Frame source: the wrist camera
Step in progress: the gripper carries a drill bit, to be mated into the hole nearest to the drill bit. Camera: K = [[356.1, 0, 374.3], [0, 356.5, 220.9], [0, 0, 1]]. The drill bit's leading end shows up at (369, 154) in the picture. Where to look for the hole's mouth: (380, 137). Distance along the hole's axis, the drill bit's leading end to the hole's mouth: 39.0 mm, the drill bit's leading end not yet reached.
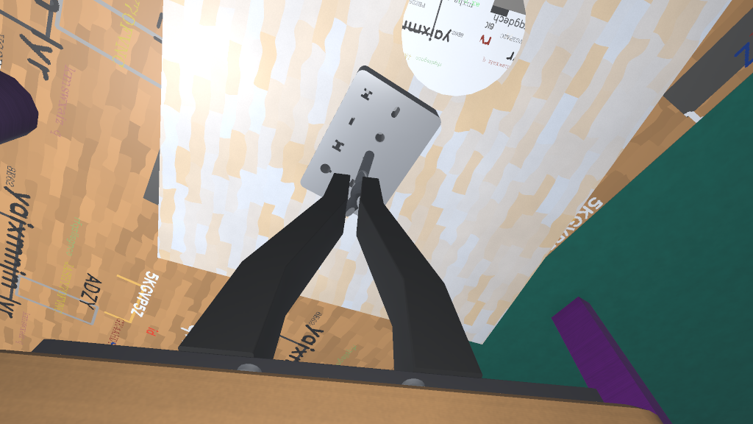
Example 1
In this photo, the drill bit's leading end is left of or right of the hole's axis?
Left

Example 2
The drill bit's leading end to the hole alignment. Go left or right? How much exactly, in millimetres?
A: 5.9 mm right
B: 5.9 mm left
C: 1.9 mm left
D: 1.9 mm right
A

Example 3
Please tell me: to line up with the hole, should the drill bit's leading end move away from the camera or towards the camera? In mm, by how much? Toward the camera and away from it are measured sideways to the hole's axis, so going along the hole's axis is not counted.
0.5 mm away

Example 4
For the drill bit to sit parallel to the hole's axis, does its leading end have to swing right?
No

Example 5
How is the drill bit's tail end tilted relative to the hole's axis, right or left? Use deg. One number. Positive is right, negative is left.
-4
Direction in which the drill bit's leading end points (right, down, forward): [0.11, -0.50, 0.86]
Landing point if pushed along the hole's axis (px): (372, 136)
